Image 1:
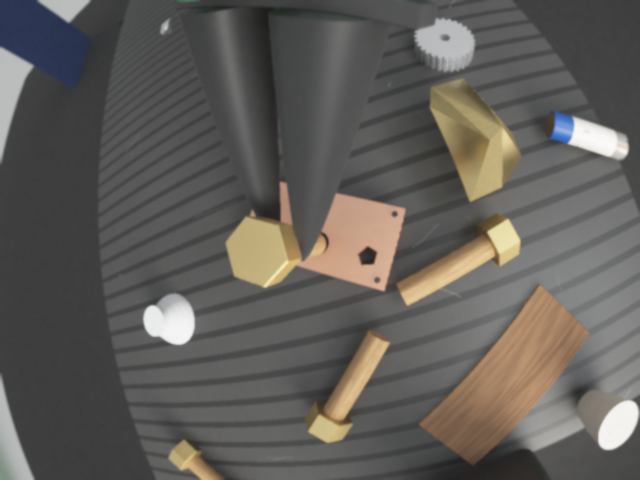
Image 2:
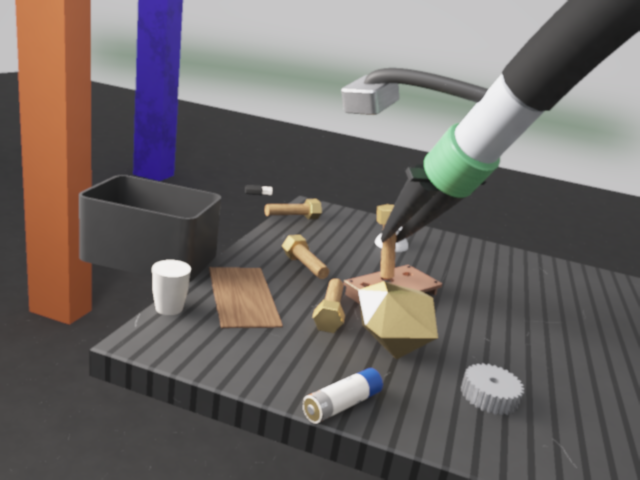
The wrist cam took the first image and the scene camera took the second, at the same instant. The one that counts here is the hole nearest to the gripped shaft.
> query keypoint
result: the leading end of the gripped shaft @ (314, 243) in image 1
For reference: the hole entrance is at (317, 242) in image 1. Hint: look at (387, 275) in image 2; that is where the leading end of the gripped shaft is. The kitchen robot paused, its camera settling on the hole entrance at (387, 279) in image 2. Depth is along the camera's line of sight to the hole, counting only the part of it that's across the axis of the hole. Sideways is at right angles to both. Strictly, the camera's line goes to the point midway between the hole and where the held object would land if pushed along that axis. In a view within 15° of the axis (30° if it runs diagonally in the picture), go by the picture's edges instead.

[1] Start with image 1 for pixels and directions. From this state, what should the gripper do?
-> Tilt the gripped shaft's tail end 8.4° up in the image and 3.5° away from the camera, pivoting on its leading end. Shift the gripped shaft 1.5 mm up in the image. Then slide it straight in.
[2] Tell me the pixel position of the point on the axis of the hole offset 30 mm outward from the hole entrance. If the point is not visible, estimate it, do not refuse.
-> (301, 236)
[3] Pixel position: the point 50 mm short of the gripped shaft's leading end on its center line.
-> (283, 247)
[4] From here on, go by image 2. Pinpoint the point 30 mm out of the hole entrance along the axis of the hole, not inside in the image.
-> (392, 255)
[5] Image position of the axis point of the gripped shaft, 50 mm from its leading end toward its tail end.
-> (389, 233)
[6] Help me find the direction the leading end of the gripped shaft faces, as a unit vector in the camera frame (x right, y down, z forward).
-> [-0.01, 0.96, 0.29]
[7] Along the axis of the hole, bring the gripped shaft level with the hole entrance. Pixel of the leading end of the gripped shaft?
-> (386, 278)
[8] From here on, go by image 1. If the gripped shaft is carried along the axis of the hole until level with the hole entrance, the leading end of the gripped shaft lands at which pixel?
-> (315, 244)
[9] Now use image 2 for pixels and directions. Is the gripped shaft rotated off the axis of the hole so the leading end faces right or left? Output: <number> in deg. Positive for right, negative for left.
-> 8.4
